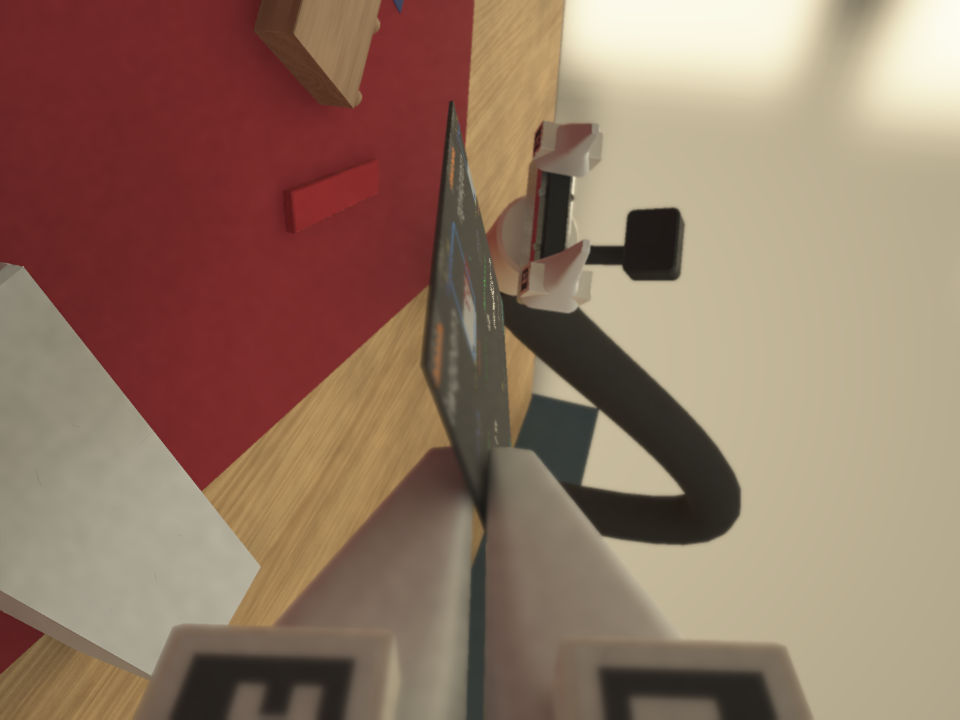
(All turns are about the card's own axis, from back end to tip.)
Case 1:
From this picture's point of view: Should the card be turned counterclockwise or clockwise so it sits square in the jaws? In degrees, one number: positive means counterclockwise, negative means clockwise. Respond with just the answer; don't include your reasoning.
-14
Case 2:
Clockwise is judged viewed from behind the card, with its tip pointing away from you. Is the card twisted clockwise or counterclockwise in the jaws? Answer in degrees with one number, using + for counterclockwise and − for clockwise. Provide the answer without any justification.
+14
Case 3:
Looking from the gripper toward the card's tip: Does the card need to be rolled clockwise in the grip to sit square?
yes
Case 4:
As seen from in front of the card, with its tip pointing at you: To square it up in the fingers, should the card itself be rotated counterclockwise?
yes
